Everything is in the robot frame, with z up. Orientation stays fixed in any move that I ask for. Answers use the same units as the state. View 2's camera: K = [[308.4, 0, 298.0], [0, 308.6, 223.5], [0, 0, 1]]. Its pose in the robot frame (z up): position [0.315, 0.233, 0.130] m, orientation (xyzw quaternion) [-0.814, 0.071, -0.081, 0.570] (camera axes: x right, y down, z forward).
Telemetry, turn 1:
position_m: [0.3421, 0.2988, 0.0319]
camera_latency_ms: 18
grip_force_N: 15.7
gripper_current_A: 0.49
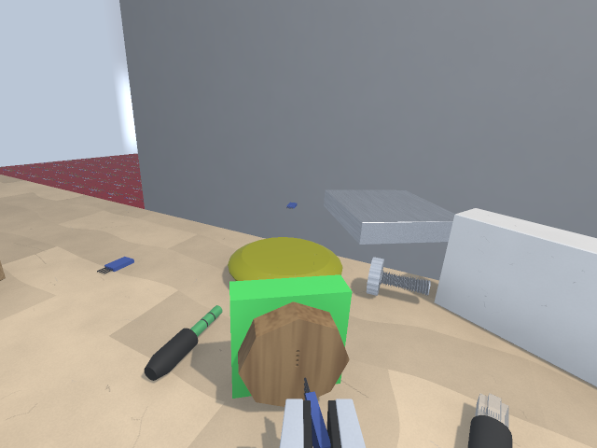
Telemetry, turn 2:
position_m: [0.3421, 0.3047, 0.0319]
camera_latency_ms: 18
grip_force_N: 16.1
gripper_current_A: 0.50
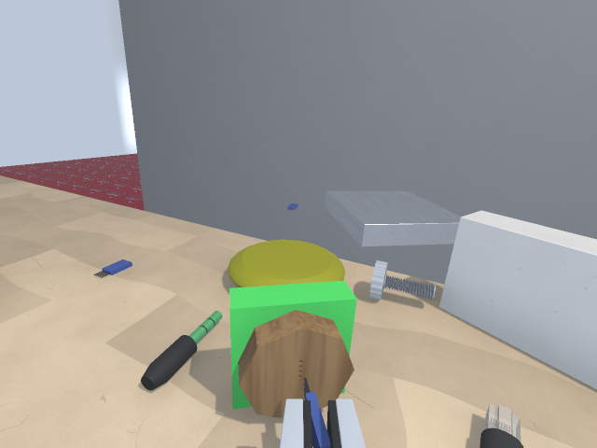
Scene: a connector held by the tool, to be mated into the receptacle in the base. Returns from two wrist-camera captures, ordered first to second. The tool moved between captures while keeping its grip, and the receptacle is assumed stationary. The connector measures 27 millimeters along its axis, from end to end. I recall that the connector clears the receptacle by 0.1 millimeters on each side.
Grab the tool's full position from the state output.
[0.3421, 0.3047, 0.0319]

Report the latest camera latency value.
18 ms

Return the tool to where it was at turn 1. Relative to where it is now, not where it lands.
[0.0000, -0.0059, 0.0000]
